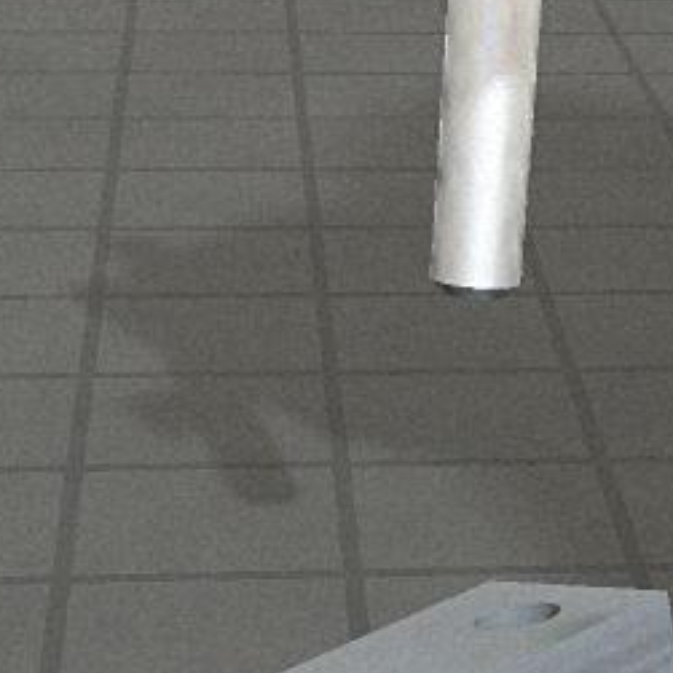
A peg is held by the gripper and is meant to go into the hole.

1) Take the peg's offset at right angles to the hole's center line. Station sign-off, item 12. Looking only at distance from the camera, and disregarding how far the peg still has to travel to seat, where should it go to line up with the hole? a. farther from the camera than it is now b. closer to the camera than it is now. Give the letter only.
a

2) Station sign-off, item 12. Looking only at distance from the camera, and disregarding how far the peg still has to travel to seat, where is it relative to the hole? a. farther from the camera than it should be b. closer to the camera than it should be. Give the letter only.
b

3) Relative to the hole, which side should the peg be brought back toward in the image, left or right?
Left

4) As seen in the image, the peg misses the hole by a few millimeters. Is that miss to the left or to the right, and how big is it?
To the right, 2.1 mm

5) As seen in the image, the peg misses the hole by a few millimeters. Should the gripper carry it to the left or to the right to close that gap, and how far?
To the left, 2.1 mm

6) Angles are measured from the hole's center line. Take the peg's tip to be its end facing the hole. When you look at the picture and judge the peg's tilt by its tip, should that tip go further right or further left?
The tip should go further right.

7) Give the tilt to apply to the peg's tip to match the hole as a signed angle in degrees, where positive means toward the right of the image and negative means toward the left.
+14°
